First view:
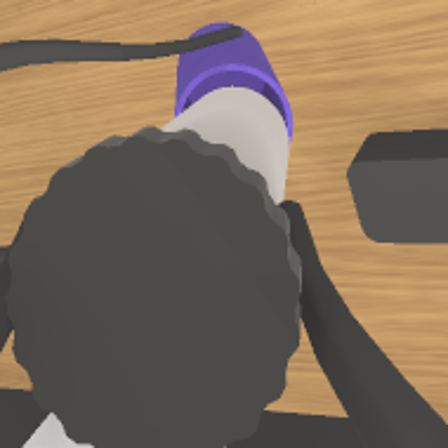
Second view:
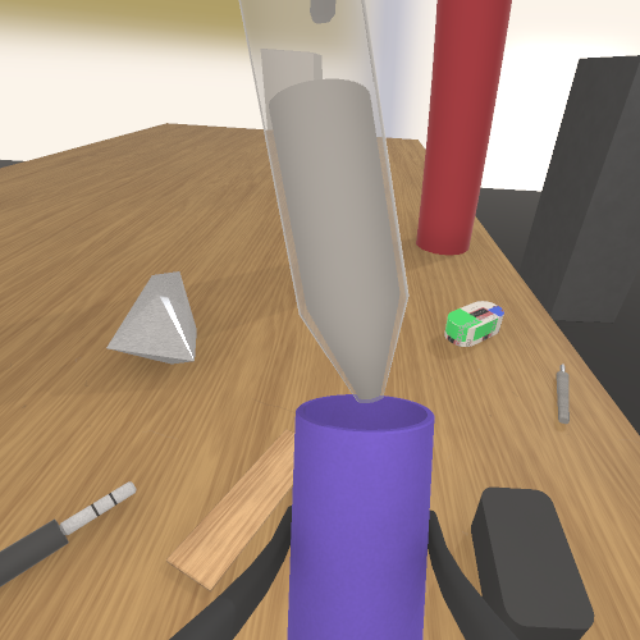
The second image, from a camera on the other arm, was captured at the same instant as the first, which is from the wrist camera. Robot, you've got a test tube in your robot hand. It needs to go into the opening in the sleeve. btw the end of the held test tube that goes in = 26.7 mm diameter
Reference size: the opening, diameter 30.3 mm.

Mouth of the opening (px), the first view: (233, 124)
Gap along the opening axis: 2.4 mm
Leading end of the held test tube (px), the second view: (370, 398)
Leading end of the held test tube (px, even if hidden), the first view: (242, 128)
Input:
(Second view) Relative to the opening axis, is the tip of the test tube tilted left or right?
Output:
Right
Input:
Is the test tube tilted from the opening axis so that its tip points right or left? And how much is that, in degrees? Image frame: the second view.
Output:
Right, 12°
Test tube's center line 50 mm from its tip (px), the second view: (335, 193)
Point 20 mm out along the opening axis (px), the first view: (238, 149)
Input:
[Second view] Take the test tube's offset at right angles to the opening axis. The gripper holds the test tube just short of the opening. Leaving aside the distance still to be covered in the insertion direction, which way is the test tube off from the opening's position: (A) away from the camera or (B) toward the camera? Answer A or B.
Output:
A
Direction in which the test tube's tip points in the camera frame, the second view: [0.16, 0.98, 0.15]
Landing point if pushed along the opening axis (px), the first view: (241, 125)
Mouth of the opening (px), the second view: (365, 409)
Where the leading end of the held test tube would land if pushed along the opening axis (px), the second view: (369, 407)
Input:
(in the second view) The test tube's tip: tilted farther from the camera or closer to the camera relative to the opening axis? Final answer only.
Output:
Farther
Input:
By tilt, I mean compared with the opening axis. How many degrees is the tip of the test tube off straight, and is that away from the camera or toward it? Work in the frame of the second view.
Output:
6°, away from the camera
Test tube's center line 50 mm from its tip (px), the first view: (223, 163)
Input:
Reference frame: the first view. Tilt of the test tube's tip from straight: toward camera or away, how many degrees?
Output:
Away, 11°
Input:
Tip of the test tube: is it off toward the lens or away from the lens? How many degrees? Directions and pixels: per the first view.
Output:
Away from the lens, 11°
